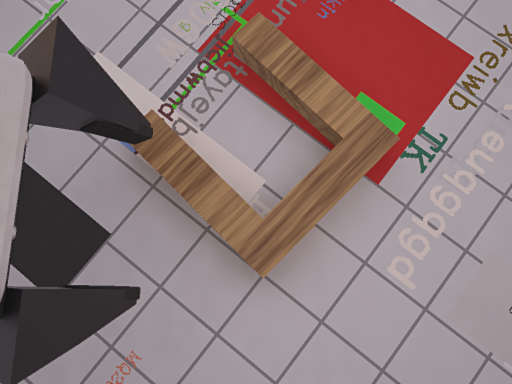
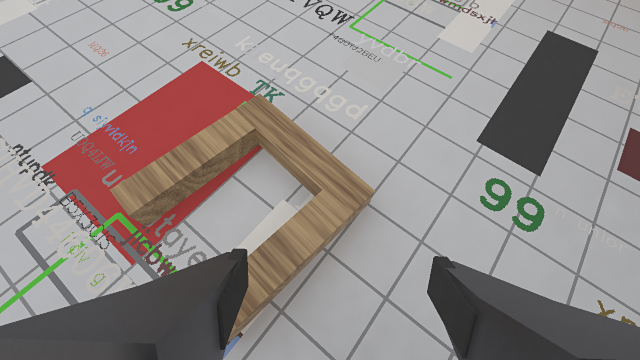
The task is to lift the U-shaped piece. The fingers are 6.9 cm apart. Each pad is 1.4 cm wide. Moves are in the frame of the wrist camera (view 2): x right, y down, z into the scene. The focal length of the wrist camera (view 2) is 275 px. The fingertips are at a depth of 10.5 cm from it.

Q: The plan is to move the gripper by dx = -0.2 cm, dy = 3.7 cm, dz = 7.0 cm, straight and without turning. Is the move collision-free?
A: No.

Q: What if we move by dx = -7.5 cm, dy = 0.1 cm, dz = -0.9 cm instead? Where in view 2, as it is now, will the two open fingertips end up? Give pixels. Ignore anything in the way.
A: (22, 277) and (223, 285)

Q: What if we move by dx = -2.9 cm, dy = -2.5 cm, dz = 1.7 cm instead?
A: (192, 197) and (348, 204)

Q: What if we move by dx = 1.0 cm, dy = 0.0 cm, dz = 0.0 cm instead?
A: (275, 267) and (456, 274)

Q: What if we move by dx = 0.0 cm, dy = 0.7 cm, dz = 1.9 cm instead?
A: (259, 268) and (412, 274)
